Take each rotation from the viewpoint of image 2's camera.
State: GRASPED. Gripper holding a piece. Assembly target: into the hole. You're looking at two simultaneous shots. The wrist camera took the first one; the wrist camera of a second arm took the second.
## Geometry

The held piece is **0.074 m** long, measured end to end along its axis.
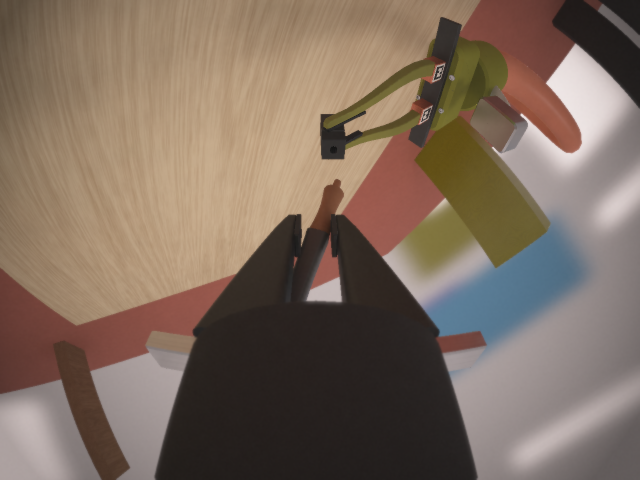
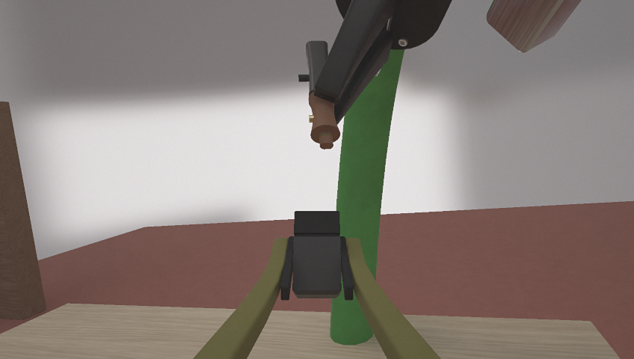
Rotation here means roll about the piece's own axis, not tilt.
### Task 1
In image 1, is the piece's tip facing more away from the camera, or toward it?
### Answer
away
